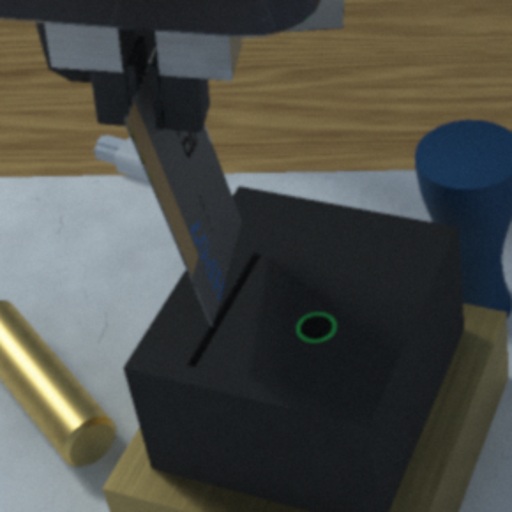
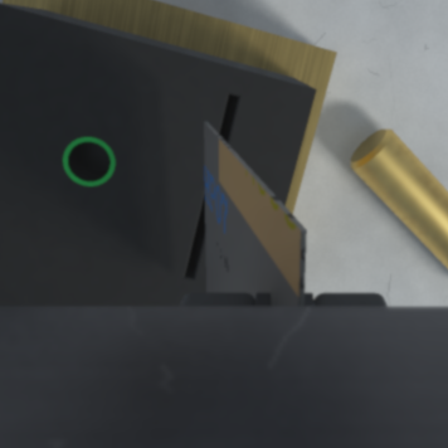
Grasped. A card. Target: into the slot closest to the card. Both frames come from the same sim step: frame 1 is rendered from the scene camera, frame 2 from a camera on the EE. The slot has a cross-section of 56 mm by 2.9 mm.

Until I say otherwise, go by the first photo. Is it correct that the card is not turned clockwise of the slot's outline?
Yes

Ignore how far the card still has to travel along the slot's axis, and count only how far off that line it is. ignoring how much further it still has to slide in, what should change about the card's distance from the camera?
make it closer

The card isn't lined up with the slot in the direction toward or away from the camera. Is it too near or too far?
Too far

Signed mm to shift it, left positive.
2.8 mm

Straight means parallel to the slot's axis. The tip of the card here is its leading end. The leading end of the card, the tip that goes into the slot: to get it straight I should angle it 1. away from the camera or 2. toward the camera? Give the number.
1

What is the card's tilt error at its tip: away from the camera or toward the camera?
The tip is off by 6° toward the camera.

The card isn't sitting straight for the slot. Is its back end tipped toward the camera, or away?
Away

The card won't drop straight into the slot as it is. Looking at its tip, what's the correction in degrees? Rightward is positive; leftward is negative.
-8°
